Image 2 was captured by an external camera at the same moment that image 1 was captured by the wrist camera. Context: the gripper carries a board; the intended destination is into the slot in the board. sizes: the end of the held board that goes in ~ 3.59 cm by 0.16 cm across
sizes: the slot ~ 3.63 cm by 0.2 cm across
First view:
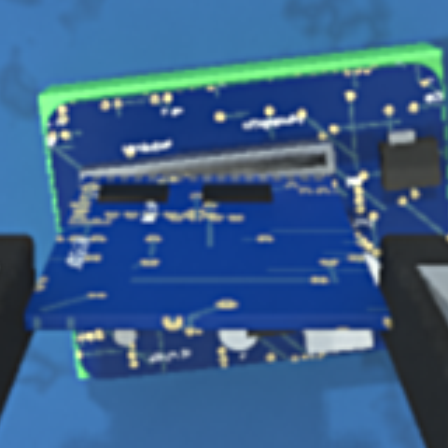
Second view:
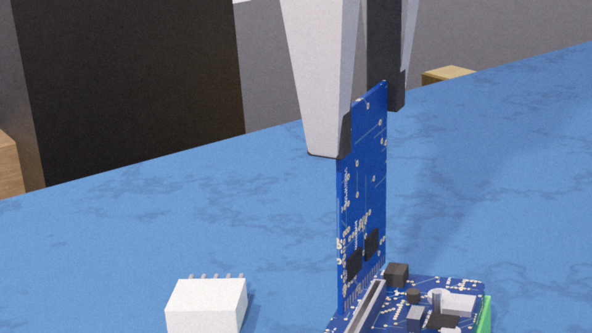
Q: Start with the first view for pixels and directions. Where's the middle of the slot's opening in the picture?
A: [207, 172]

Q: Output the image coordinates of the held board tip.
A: [207, 180]

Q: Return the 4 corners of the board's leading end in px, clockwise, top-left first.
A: [84, 175], [330, 175], [329, 185], [84, 185]

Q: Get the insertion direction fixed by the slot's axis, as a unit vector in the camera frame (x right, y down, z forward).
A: [0.00, -0.23, 0.97]

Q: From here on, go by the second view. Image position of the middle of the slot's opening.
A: [364, 307]

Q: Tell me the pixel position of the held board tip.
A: [362, 287]

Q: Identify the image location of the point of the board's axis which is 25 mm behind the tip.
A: [362, 216]

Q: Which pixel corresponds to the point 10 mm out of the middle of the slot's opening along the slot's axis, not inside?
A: [362, 279]

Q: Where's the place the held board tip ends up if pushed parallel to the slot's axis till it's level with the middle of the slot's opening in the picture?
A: [363, 307]

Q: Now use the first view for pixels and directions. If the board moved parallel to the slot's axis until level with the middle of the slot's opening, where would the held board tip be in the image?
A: [207, 172]

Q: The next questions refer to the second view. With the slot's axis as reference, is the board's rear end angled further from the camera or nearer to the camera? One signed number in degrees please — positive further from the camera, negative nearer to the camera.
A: -1

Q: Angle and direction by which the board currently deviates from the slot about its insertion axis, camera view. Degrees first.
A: 7° clockwise

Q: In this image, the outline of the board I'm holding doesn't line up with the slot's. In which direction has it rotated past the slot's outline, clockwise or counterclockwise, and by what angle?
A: Clockwise, 7°.
